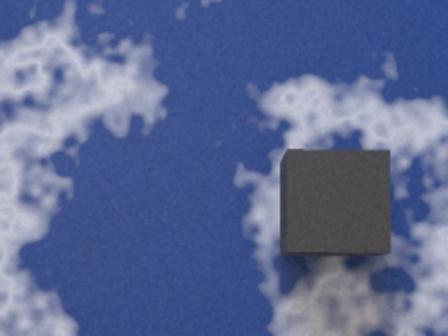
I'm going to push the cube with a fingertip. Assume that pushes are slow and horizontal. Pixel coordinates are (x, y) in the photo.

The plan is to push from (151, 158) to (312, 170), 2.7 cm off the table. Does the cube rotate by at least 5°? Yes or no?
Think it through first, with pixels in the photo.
In the photo, it goes mostly right.
The center of mass is at (332, 205). Projected to the push's height, it's at (336, 202).
The push's line passes above the center of mass.
Pushing right, above the center of mass, turns it clockwise.
Answer: Yes
